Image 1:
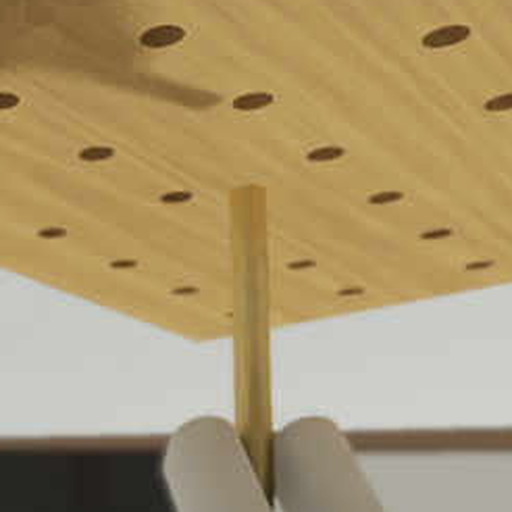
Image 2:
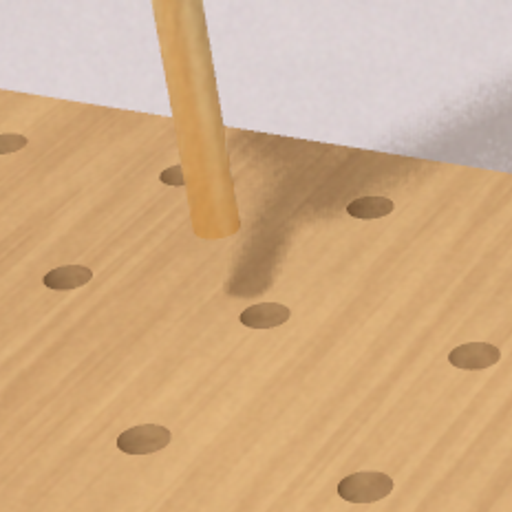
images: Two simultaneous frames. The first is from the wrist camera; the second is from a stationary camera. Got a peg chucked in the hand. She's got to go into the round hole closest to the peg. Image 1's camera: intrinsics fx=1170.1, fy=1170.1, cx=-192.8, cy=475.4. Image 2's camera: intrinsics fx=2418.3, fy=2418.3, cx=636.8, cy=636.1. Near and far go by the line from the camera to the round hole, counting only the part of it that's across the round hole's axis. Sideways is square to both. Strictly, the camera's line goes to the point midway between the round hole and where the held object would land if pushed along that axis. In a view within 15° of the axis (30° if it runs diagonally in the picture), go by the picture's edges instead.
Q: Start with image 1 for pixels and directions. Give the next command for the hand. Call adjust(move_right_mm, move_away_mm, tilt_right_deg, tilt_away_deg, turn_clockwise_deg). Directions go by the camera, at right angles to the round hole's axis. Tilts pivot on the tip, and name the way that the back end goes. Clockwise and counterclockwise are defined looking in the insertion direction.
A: adjust(1.0, -2.8, 1, 0, 0)

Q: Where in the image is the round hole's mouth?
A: (252, 101)

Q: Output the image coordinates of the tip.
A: (247, 191)

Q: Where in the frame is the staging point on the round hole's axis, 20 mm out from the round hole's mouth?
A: (260, 270)

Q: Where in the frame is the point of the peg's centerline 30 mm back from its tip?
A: (254, 447)

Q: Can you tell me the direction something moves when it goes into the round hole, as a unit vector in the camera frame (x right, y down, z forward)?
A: [0.01, -0.99, 0.14]

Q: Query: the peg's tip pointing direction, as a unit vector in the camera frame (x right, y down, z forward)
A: [0.03, -0.99, 0.14]

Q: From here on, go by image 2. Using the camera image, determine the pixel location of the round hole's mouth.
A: (265, 315)

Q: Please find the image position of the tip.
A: (216, 227)

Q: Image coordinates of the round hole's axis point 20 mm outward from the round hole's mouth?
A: (232, 107)

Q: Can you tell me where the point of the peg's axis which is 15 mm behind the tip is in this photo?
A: (187, 63)

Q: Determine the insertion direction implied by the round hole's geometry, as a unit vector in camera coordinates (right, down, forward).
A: [0.04, 0.78, 0.63]

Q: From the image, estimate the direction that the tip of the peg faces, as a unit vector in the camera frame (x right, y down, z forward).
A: [0.05, 0.79, 0.61]

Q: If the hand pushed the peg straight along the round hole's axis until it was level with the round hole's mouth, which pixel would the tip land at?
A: (232, 323)

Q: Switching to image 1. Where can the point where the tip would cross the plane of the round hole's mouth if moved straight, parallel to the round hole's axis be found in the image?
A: (243, 113)

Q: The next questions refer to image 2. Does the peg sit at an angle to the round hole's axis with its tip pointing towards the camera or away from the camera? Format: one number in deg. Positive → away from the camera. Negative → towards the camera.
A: -1
